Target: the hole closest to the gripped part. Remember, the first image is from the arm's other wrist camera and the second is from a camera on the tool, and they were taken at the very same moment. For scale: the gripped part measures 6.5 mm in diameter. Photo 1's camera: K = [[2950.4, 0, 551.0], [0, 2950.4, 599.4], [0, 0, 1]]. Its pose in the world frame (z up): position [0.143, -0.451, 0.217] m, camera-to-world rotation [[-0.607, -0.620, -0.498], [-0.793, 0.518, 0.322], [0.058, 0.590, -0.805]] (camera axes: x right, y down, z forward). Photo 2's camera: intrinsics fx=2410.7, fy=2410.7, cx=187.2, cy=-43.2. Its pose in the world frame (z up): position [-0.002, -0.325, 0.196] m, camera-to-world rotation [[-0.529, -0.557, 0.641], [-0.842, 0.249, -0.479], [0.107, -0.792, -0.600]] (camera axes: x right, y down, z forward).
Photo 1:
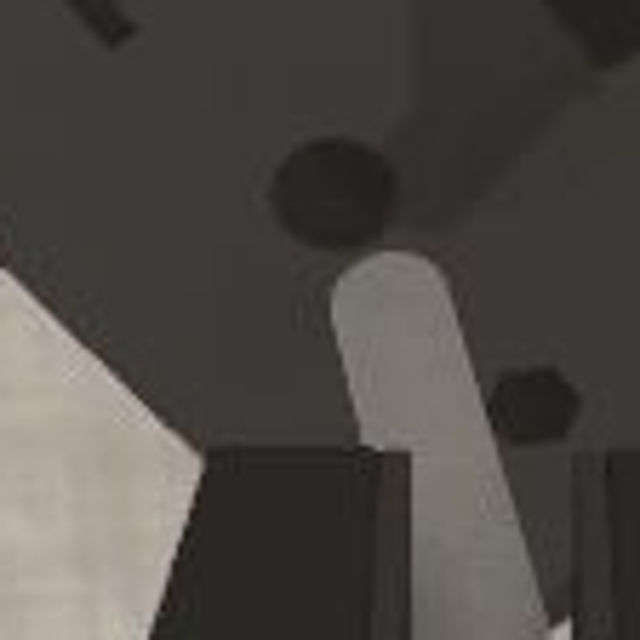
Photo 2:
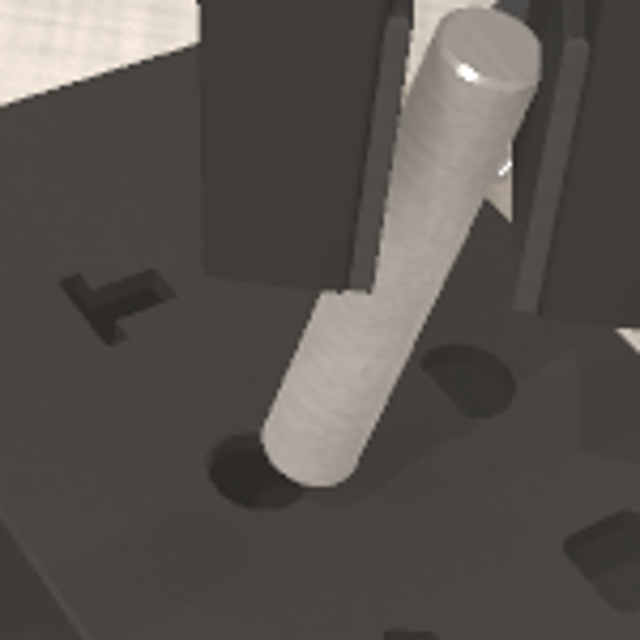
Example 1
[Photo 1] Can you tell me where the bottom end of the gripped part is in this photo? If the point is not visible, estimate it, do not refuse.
(388,297)
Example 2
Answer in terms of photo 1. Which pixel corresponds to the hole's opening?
(336,196)
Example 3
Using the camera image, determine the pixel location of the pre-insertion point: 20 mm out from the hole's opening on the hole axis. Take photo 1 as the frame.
(335,385)
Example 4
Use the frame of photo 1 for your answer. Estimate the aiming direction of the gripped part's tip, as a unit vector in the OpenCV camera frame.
[-0.19, -0.64, 0.75]
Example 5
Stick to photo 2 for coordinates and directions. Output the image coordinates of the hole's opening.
(259,468)
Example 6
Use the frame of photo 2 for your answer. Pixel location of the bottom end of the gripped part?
(308,448)
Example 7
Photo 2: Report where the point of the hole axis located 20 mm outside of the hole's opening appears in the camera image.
(298,259)
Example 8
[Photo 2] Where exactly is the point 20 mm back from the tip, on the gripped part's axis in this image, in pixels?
(397,254)
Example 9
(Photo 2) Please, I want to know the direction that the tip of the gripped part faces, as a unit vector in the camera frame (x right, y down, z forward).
[-0.24, 0.72, 0.65]
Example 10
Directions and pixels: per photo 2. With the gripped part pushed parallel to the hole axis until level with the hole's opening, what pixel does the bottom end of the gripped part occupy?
(296,508)
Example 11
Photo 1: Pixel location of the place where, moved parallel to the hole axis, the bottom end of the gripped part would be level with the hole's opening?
(387,243)
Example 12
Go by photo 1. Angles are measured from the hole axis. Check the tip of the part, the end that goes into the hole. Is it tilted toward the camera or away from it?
Toward the camera
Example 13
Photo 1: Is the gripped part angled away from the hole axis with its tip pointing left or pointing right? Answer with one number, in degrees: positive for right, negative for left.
-8
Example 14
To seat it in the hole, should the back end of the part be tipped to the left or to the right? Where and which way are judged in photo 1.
left
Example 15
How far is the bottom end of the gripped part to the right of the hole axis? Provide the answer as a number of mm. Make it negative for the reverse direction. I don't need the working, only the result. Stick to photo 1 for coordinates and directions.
+2.8
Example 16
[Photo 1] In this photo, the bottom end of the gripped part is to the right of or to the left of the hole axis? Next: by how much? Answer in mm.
Right, 2.8 mm
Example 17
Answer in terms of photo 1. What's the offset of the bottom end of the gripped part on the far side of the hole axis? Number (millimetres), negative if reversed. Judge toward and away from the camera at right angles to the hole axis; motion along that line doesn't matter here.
+3.0
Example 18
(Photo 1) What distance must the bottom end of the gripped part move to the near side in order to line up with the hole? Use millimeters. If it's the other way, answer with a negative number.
+3.0
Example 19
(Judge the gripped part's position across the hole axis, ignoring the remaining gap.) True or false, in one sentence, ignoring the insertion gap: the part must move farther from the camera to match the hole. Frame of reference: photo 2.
True, it must move farther from the camera.
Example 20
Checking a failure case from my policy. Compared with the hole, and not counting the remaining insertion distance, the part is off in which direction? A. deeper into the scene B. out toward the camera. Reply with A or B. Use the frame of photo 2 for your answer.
B
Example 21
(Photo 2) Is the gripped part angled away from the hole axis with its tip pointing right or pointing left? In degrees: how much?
Left, 8°
